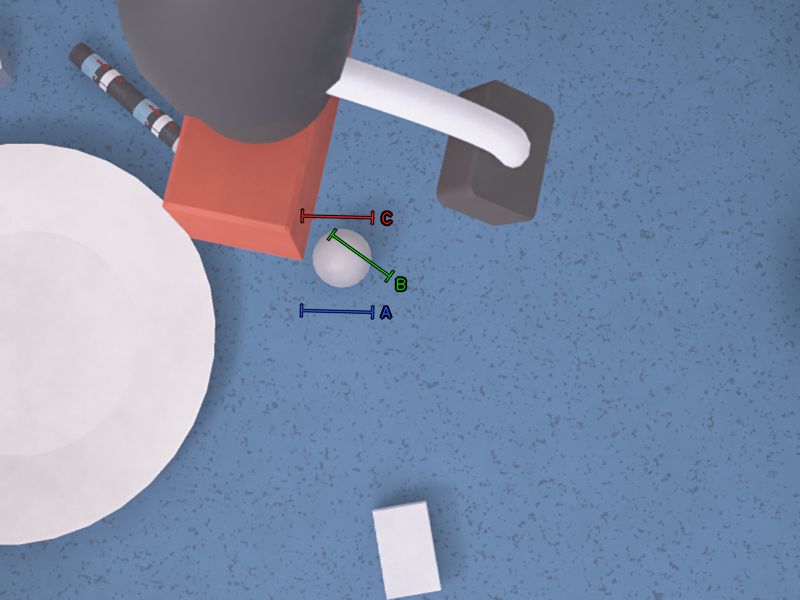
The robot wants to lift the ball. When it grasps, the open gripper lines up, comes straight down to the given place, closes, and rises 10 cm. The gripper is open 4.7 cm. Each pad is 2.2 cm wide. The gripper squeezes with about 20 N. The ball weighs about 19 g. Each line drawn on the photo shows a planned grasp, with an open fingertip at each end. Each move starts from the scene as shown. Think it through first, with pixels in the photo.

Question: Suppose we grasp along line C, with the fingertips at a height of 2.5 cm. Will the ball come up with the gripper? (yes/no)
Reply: Open fingertips: [302, 215] and [372, 217]
Way in: clear.
The fingers overlap it by 0.6 cm from their tips.
They only catch its edge, so the first finger pushes it aside.
Answer: no

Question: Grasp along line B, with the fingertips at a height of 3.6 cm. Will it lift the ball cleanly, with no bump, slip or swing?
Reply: Open fingertips: [331, 234] and [389, 276]
Way in: clear.
The fingers overlap it by 0.4 cm from their tips.
They meet a corner or a slope.
That's too steep for friction to hold.
Answer: No.
